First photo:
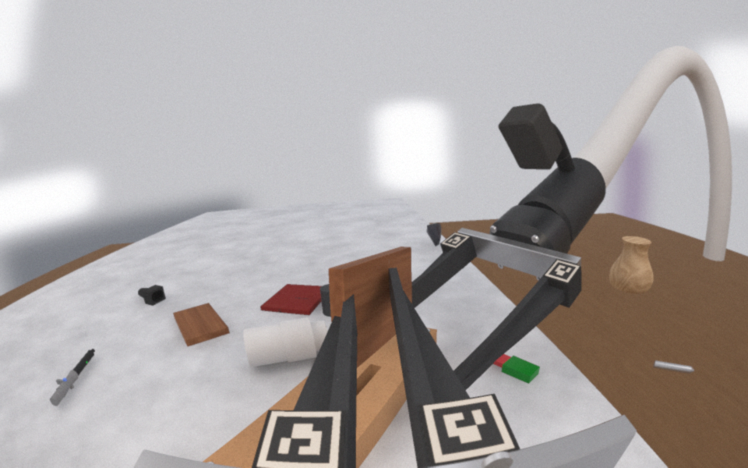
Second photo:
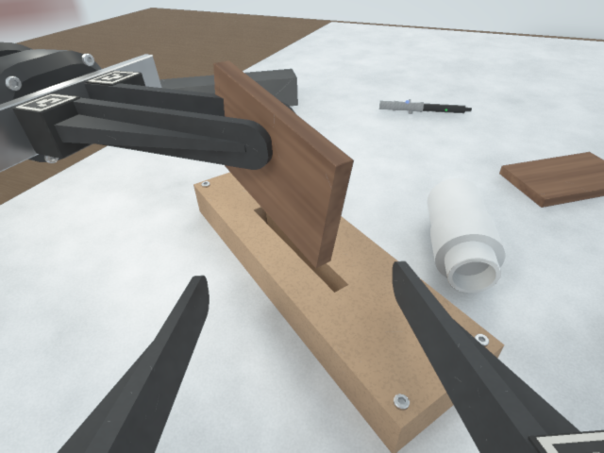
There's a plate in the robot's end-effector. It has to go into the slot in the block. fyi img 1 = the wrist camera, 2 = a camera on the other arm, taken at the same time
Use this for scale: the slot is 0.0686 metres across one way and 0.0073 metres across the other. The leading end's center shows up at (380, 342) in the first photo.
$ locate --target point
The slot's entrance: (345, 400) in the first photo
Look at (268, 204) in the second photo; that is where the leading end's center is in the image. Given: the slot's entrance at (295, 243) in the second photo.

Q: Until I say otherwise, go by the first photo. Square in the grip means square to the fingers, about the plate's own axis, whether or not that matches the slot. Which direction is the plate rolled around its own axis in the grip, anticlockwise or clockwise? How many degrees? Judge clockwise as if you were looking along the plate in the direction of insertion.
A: clockwise, 27 deg
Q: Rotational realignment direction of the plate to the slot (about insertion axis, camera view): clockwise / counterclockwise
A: clockwise
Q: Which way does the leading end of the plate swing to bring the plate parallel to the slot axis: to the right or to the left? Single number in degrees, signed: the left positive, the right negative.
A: -2
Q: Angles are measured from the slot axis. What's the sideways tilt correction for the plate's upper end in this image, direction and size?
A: Left, 2°
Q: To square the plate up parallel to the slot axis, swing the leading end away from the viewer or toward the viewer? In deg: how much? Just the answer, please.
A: away, 9 deg
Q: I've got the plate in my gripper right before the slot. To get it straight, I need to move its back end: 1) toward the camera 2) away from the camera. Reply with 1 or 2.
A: 1
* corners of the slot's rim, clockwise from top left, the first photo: (370, 363), (381, 366), (311, 445), (297, 439)
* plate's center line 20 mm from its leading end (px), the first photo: (379, 300)
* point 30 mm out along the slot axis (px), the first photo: (338, 352)
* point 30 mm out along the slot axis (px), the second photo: (292, 188)
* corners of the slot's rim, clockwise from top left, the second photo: (253, 209), (265, 205), (348, 284), (334, 292)
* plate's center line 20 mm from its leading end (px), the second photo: (270, 160)
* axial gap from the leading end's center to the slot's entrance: 34.3 mm
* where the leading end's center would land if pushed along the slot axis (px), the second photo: (274, 270)
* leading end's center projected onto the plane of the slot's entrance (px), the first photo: (383, 397)
